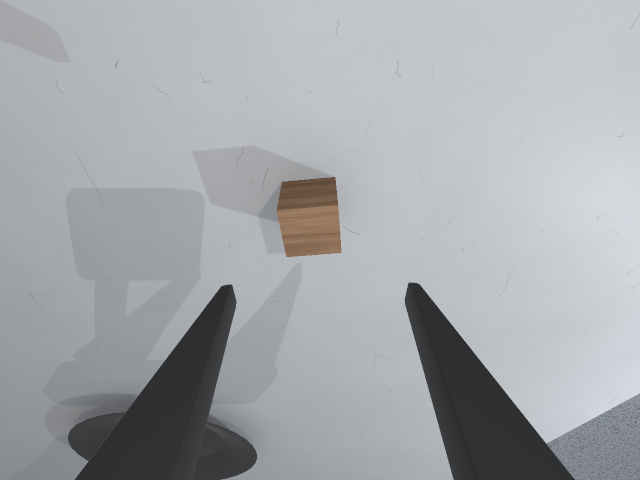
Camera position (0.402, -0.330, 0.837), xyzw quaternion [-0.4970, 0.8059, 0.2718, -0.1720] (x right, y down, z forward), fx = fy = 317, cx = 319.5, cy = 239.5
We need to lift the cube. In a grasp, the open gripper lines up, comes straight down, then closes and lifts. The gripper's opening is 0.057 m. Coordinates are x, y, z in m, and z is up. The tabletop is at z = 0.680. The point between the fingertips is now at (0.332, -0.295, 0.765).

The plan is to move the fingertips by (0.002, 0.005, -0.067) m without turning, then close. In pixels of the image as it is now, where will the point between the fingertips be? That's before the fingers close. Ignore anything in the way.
(309, 192)

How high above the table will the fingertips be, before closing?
0.017 m

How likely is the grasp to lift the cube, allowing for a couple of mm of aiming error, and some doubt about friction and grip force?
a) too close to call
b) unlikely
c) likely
a

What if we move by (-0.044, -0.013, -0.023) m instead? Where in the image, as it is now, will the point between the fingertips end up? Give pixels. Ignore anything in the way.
(388, 304)

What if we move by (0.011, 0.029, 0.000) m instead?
(229, 298)

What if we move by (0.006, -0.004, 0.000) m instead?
(321, 276)

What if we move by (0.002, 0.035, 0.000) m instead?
(229, 319)
